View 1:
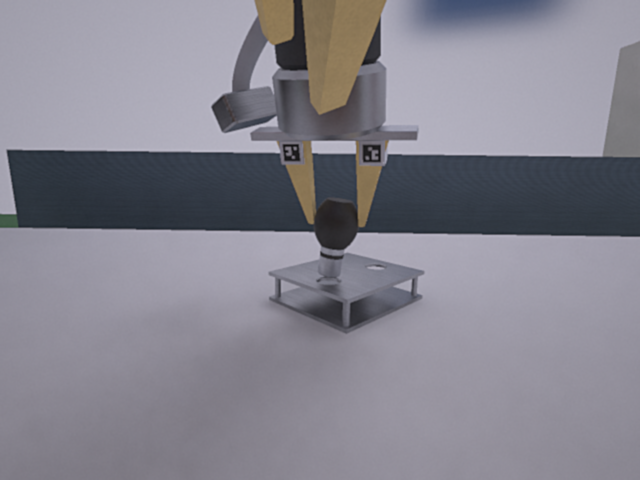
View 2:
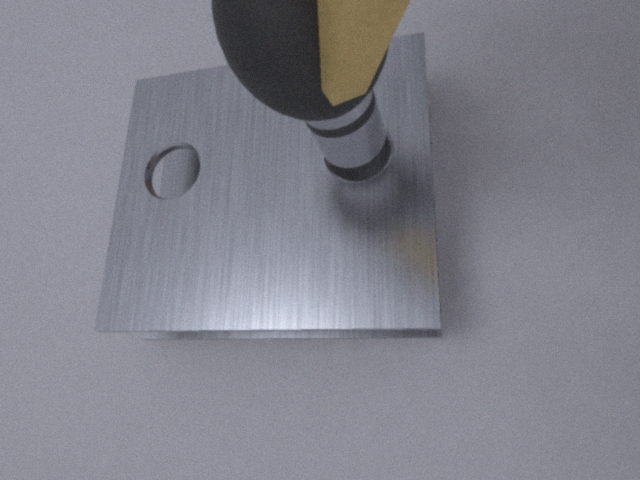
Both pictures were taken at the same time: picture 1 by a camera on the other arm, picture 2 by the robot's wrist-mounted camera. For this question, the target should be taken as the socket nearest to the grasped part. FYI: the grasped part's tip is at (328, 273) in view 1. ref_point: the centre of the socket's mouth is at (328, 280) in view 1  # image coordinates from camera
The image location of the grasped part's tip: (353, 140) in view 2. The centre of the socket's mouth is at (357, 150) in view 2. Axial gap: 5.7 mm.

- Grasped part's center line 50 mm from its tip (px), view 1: (338, 210)
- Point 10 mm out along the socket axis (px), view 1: (328, 268)
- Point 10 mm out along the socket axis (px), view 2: (351, 132)
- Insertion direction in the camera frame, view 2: [0.26, 0.30, 0.92]
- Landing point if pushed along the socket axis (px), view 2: (357, 150)
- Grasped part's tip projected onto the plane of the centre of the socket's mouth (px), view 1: (328, 280)

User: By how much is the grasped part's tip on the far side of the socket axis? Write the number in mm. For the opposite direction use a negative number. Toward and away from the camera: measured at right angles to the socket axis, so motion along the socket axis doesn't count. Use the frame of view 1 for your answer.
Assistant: +0.2

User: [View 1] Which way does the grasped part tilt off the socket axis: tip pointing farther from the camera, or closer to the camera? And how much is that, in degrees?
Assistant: Farther, 2°

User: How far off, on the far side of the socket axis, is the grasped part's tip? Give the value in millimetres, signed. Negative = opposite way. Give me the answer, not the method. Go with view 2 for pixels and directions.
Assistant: 0.0
